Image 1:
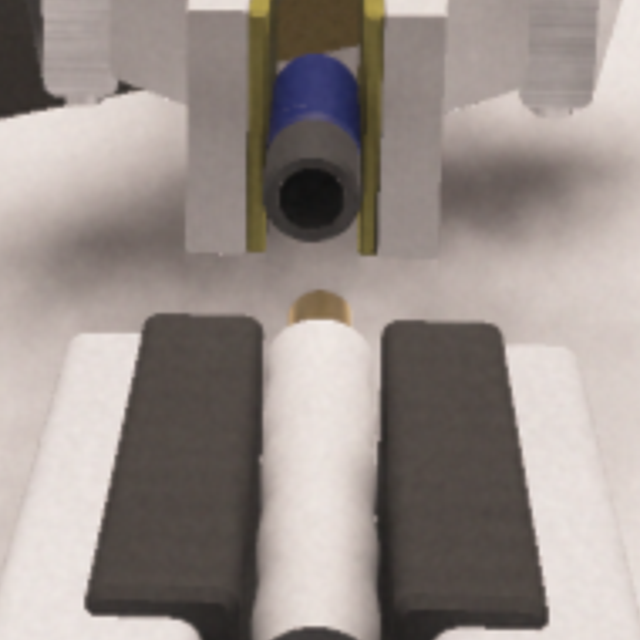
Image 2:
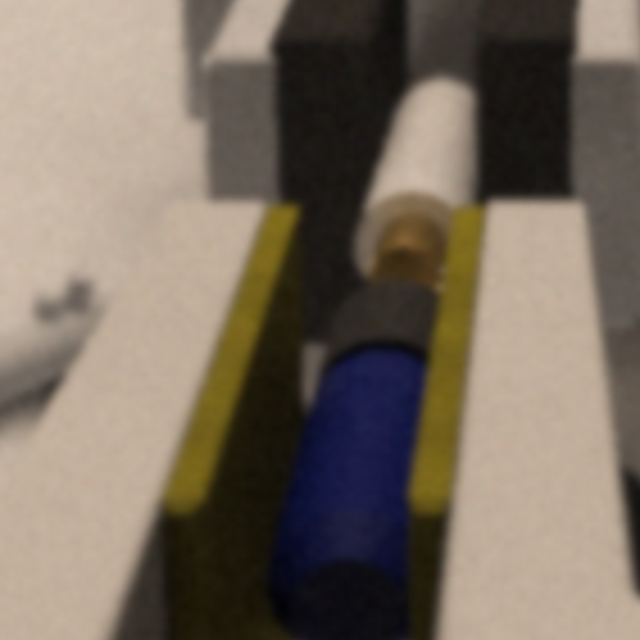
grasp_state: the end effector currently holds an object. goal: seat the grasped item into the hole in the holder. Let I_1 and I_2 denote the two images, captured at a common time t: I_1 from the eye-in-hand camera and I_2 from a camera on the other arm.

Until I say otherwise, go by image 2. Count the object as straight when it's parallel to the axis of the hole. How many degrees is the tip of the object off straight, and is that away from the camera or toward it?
6°, toward the camera
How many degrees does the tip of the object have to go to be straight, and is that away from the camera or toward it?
6°, away from the camera
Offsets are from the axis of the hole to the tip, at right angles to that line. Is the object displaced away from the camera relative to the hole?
Yes
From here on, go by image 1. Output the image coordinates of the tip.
(320, 316)
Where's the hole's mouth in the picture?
(311, 199)
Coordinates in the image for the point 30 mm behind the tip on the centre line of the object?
(316, 619)
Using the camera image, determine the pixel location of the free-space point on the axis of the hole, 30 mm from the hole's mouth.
(303, 398)
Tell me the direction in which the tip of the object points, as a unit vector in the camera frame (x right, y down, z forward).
[0.02, -0.34, 0.94]
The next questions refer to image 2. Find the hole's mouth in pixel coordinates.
(398, 340)
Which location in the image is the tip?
(404, 279)
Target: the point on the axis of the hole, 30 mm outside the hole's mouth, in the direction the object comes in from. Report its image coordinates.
(438, 129)
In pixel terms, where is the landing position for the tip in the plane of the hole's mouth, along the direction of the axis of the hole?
(383, 390)
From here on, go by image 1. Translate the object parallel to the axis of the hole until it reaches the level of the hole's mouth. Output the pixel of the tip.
(322, 234)
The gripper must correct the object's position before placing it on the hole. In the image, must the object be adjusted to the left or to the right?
To the left
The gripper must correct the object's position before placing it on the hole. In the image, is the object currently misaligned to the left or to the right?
To the right
